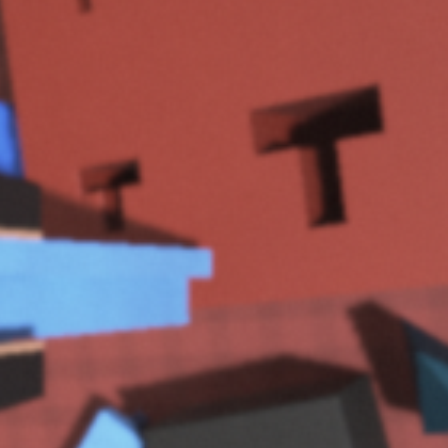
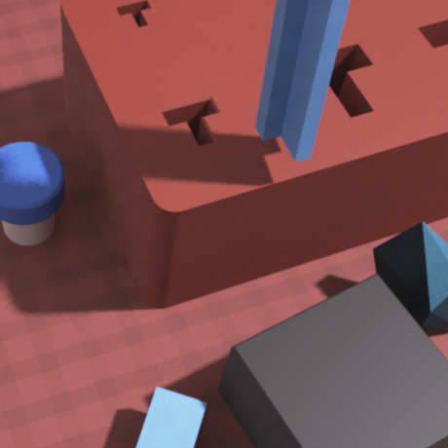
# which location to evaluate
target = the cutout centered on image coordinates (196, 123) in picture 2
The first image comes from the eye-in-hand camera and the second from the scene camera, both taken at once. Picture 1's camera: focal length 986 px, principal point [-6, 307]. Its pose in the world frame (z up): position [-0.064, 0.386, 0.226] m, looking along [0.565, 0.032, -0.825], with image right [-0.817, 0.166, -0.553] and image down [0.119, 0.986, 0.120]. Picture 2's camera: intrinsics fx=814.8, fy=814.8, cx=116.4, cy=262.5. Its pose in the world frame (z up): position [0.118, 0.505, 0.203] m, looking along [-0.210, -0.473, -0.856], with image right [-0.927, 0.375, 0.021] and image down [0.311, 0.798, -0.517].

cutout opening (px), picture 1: [110, 197]
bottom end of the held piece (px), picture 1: [178, 287]
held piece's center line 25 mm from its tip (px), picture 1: [123, 288]
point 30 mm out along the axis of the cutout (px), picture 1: [41, 202]
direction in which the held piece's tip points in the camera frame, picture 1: [0.57, -0.02, 0.82]
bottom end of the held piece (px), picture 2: [291, 141]
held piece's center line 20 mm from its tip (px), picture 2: [304, 83]
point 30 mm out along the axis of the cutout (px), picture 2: [208, 44]
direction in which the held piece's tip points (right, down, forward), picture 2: [0.02, 0.59, 0.81]
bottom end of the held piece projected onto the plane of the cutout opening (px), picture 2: [284, 162]
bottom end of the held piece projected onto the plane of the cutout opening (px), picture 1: [195, 283]

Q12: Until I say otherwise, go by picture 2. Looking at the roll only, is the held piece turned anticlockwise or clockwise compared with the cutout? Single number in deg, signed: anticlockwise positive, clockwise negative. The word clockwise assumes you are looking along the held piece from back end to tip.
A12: -4.7

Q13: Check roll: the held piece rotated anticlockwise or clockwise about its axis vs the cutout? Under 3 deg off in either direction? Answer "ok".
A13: clockwise

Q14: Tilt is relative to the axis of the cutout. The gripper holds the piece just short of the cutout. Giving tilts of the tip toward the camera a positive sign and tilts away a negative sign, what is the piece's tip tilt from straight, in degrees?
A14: +4.4°

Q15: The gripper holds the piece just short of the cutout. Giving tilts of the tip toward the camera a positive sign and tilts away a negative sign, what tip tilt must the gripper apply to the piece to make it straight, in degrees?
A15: -4.4°

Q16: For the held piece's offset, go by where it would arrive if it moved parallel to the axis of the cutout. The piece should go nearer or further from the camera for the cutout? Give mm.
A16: Further, 7.4 mm.

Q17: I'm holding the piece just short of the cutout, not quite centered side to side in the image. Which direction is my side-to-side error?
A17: Rightward.

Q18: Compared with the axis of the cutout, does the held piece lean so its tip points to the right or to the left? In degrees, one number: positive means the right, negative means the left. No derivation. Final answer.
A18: +3.3

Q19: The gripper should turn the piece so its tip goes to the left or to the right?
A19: So the tip goes to the left.

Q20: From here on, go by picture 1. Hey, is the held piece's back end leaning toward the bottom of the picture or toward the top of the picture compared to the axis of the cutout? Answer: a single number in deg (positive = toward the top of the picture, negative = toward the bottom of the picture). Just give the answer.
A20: +5.5

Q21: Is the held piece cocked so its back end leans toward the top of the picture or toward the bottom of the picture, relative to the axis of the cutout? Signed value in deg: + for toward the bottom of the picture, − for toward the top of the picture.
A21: -5.5
